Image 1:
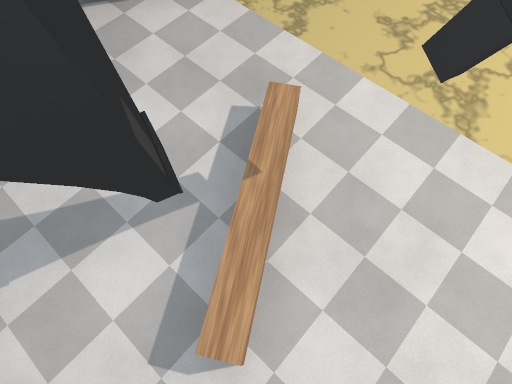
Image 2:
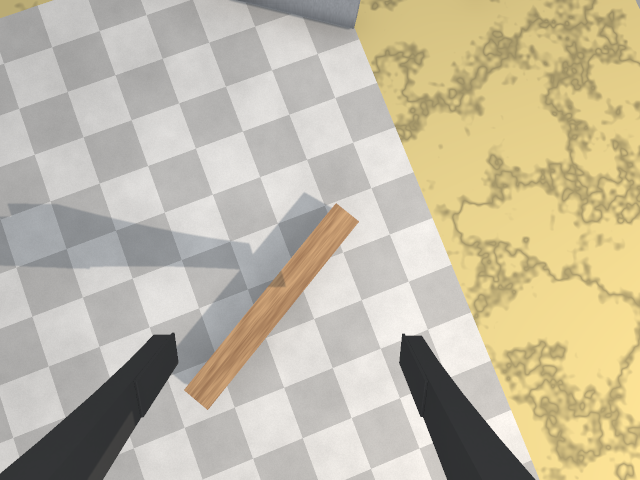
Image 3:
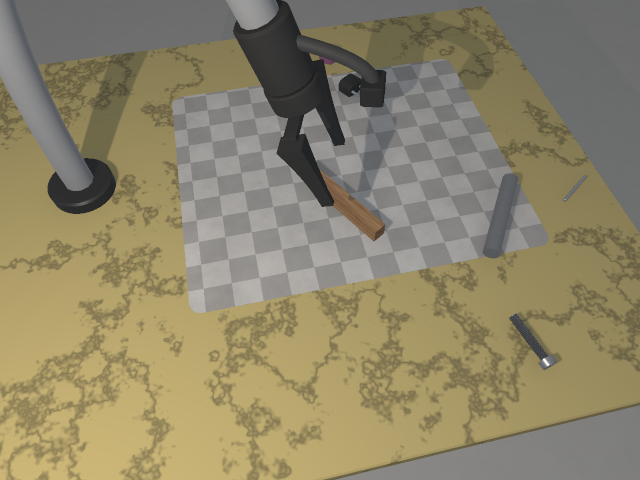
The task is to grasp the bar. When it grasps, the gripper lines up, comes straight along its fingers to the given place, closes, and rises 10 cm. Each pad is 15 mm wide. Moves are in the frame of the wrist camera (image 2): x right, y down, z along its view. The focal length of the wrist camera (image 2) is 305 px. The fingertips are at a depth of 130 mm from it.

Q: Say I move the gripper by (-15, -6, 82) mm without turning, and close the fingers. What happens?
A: It's held firmly, and lifts cleanly.

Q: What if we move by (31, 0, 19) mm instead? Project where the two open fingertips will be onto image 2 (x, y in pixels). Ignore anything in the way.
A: (258, 334) and (453, 334)

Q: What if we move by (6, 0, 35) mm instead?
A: (218, 324) and (393, 325)

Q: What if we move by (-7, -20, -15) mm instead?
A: (140, 307) and (393, 308)

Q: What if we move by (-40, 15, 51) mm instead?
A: (150, 341) and (311, 342)
